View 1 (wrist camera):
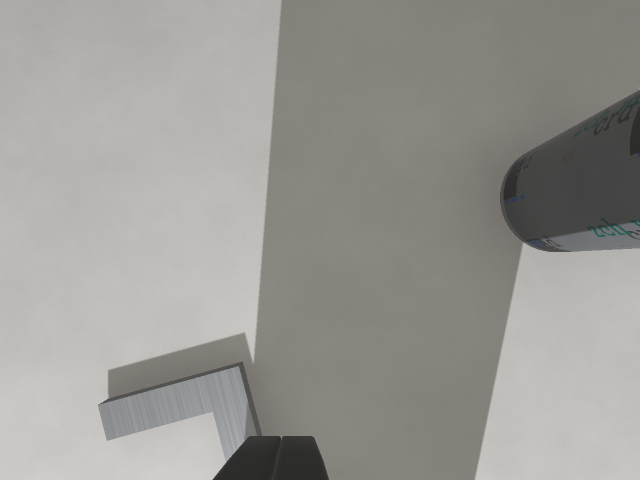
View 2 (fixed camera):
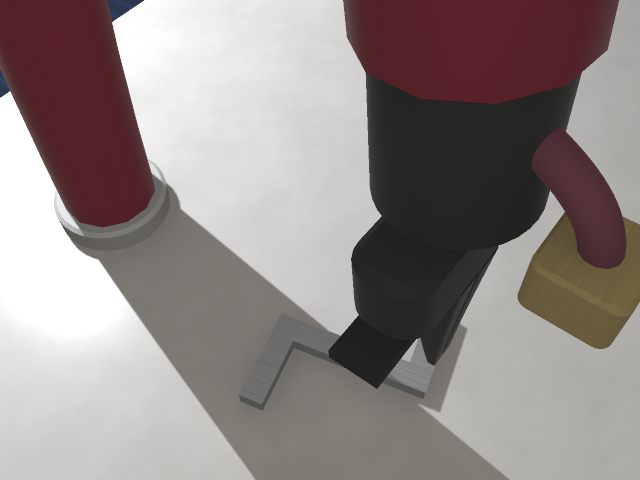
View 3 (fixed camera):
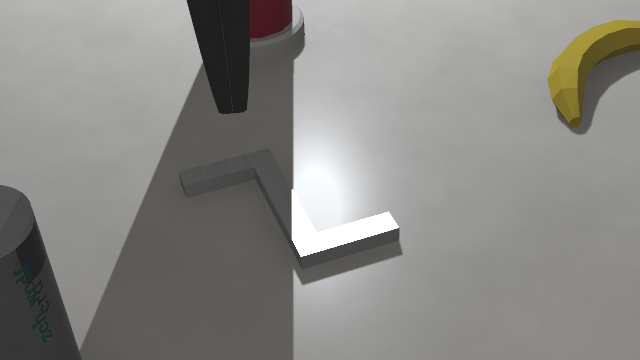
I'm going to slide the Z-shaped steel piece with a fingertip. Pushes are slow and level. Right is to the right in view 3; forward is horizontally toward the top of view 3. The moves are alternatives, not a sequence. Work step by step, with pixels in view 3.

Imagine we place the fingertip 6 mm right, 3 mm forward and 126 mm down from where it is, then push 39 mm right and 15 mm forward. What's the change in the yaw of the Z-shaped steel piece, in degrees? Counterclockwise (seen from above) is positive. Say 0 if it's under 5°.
Center of mass: (284, 204)
Path: (263, 272) to (325, 253)
Looking along the push, its line passes 56 mm right of the center of mass.
Pushing on the right turns it counterclockwise.
Answer: 15

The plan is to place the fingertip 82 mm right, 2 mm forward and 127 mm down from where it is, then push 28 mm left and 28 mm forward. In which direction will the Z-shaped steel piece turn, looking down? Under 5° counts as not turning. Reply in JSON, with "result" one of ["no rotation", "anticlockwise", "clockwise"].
Center of mass: (284, 204)
Path: (384, 271) to (339, 241)
The line of the push goes through the center of mass.
That leaves almost no lever to turn it.
Answer: {"result": "no rotation"}

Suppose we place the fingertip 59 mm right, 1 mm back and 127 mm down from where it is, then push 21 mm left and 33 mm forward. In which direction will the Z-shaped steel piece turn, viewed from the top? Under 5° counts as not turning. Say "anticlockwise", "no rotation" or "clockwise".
Center of mass: (284, 204)
Path: (348, 274) to (315, 239)
Looking along the push, its line passes 1 mm left of the center of mass.
That leaves almost no lever to turn it.
Answer: no rotation

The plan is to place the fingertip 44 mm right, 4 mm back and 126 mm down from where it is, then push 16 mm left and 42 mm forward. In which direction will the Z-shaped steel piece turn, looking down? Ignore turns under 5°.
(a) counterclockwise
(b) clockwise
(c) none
Center of mass: (284, 204)
Path: (323, 279) to (299, 233)
The line of the push goes through the center of mass.
That leaves almost no lever to turn it.
Answer: c

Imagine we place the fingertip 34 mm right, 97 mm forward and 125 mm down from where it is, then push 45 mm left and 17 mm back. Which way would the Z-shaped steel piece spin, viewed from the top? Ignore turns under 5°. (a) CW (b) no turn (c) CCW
Center of mass: (284, 204)
Path: (309, 174) to (244, 192)
Looking along the push, its line passes 22 mm right of the center of mass.
Pushing on the right turns it counterclockwise.
Answer: c
